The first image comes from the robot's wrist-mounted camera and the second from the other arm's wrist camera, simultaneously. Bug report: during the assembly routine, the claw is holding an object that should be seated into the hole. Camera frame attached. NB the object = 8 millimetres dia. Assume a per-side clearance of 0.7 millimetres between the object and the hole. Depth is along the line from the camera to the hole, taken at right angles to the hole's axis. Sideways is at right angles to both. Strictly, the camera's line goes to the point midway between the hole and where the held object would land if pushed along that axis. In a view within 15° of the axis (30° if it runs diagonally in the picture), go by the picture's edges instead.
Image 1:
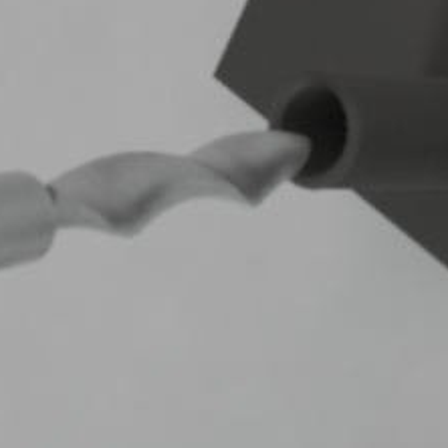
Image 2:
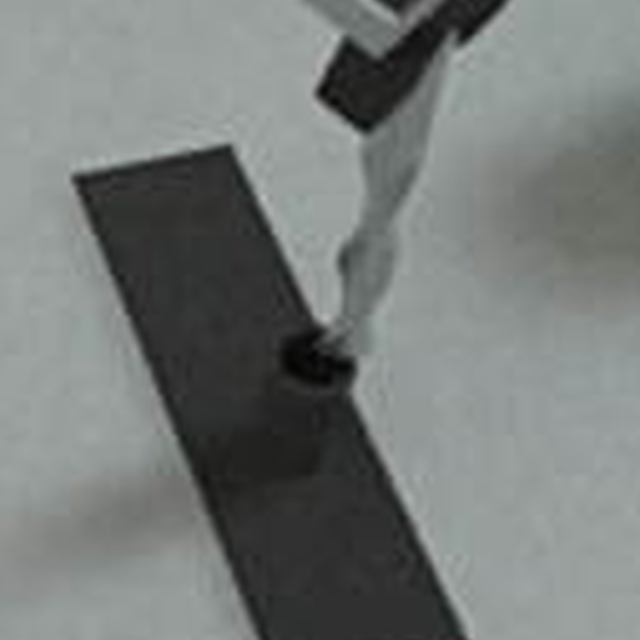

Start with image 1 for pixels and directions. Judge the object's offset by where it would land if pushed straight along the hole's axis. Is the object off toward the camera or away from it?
away
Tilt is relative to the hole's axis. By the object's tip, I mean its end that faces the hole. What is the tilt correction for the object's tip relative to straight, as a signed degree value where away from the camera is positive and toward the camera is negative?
-7°
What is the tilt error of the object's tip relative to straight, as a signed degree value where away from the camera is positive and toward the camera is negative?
+7°
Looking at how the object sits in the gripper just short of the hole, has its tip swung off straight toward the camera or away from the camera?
Its tip has swung 7° away from the camera.
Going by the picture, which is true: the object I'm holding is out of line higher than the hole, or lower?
lower
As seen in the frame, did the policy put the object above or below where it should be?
Below
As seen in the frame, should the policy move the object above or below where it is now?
Above
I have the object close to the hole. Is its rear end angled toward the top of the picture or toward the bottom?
Bottom
